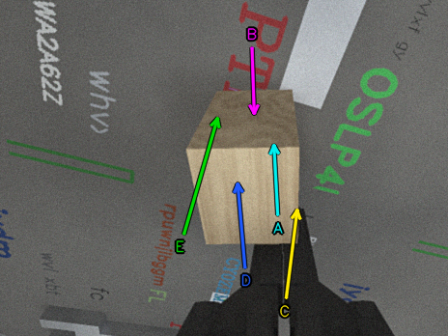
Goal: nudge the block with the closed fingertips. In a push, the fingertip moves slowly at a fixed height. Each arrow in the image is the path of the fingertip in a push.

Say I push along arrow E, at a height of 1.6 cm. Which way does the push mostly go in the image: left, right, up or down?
up

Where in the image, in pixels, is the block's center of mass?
(253, 159)

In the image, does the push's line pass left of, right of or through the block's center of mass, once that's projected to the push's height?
Left of it

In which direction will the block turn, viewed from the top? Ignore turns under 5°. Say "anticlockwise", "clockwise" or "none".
clockwise
